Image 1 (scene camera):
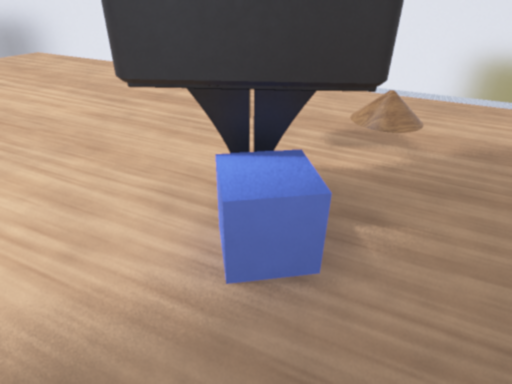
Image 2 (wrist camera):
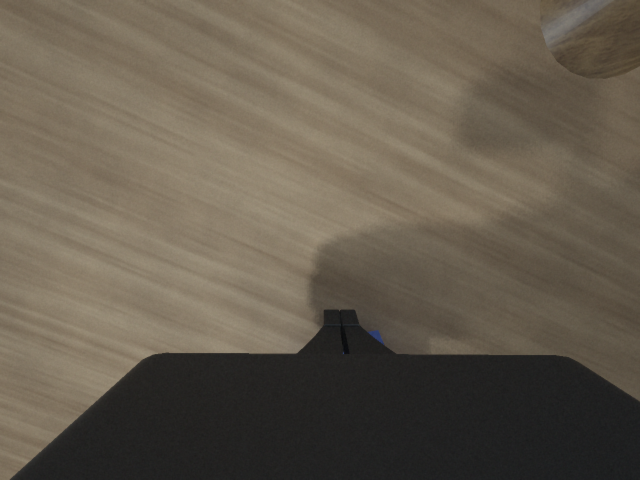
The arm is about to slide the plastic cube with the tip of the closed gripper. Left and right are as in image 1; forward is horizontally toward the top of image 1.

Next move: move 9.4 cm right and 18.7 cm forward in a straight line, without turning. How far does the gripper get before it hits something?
All the way
